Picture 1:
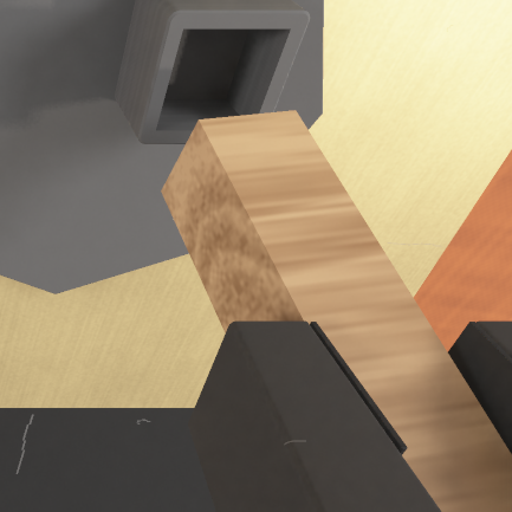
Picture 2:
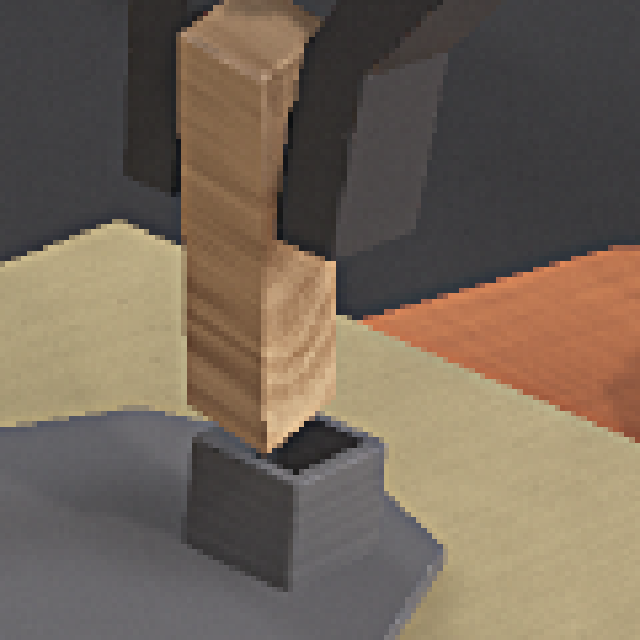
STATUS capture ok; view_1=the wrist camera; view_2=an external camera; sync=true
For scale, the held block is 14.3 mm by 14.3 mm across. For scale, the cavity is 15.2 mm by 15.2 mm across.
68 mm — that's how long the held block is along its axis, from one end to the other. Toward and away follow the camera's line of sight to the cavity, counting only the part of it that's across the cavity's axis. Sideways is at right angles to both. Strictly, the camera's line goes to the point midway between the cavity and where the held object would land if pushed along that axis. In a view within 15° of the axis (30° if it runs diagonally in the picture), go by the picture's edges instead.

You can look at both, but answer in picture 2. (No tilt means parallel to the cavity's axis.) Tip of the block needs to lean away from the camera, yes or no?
No

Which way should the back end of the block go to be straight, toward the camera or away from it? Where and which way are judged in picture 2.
Away from the camera, by 20°.

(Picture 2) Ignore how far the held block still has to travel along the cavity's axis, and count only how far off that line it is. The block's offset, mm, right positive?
-4.3 mm

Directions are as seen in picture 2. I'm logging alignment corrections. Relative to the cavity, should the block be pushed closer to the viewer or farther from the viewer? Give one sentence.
It should be pushed farther from the viewer.

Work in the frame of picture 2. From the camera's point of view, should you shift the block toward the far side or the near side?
The far side

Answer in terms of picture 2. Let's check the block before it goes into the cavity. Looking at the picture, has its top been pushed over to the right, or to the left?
Left

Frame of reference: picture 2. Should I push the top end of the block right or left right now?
Right
